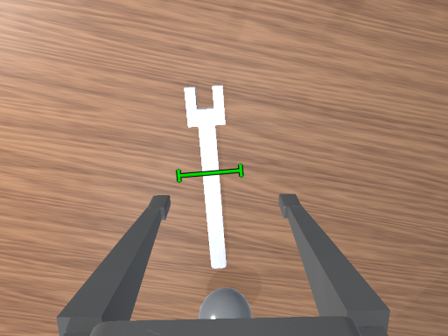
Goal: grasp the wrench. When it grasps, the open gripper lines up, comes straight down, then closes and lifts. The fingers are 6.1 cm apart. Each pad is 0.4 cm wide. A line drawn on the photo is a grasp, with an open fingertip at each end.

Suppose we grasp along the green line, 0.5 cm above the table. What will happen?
It's held firmly, and lifts cleanly.
